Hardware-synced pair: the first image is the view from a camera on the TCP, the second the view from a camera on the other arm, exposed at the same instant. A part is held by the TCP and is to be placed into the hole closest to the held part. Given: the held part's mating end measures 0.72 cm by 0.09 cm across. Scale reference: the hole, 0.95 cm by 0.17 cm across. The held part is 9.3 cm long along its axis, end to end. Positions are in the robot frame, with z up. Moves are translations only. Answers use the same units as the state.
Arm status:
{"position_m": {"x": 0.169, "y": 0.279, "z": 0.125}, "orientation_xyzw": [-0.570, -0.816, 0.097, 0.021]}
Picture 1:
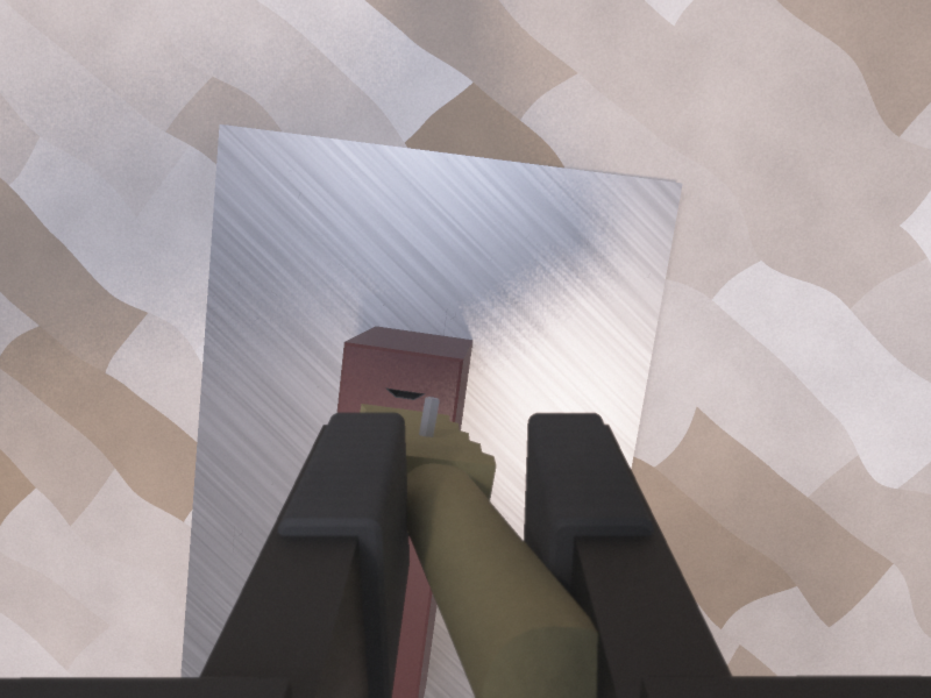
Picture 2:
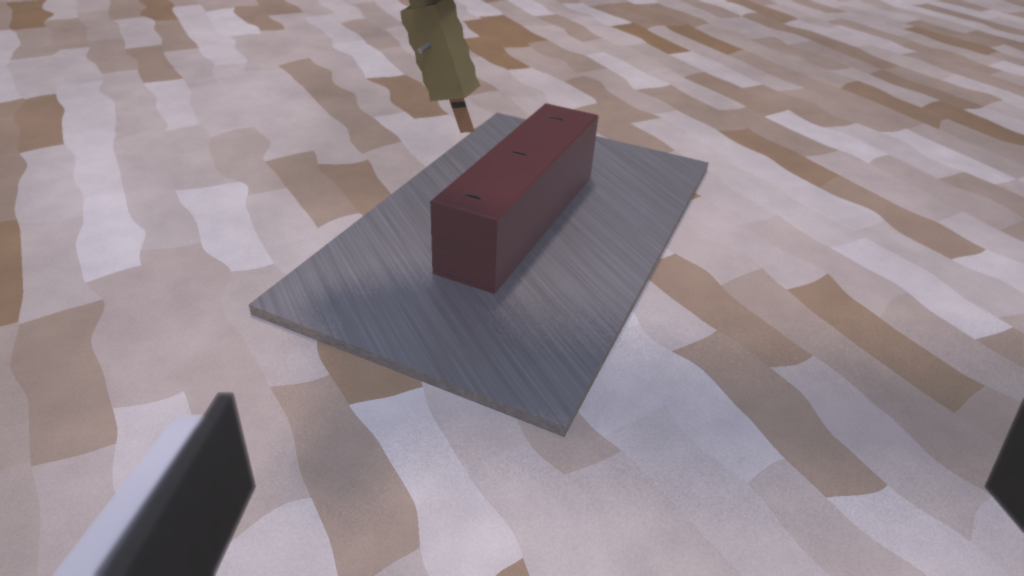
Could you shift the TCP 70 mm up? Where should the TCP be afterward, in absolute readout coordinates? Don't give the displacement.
{"x": 0.169, "y": 0.279, "z": 0.195}
